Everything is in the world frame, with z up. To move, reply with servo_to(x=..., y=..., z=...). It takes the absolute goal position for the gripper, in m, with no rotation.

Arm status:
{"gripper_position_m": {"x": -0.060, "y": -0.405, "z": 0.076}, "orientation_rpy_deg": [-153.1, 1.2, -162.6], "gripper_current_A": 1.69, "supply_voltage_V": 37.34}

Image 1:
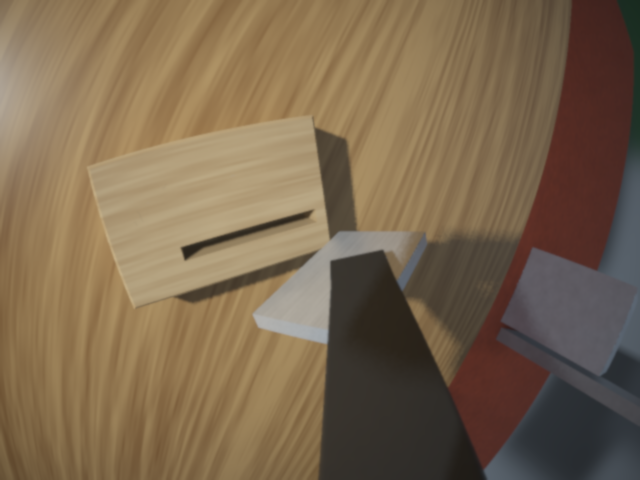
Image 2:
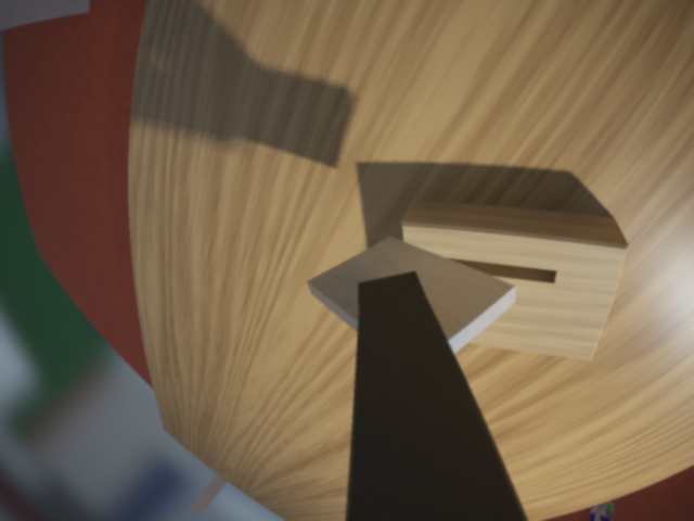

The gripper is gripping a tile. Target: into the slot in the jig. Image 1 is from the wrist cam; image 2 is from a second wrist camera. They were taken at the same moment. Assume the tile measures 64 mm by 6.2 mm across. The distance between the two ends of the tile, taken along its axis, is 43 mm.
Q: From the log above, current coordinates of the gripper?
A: {"x": -0.060, "y": -0.405, "z": 0.076}
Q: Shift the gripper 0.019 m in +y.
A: servo_to(x=-0.060, y=-0.386, z=0.076)
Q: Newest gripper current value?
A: 1.69 A
